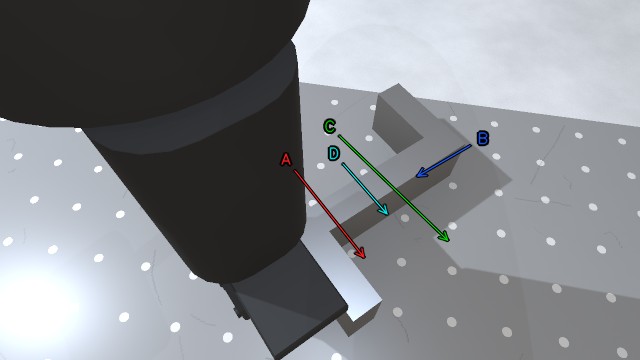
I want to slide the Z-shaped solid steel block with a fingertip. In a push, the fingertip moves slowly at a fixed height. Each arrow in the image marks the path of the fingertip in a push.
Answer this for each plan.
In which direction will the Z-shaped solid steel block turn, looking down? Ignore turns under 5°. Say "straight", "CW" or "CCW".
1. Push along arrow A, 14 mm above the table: CCW
